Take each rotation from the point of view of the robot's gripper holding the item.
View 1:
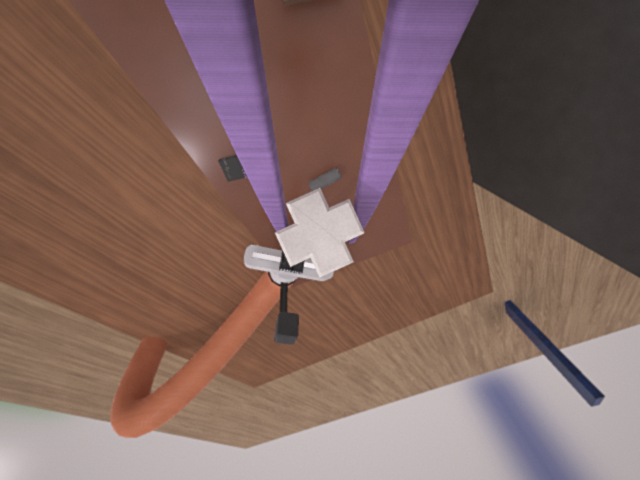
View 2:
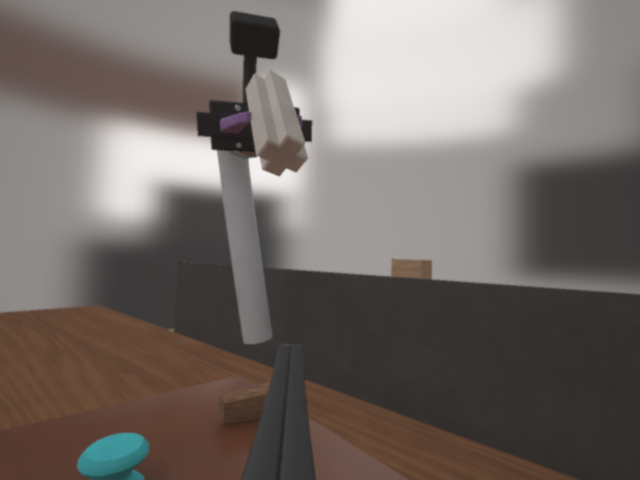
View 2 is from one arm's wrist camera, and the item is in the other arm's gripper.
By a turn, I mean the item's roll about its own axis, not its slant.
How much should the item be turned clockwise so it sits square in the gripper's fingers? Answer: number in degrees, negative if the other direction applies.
25
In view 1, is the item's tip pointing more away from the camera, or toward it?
Away
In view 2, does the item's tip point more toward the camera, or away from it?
Toward
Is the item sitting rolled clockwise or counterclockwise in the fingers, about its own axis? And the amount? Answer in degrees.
25 deg counterclockwise
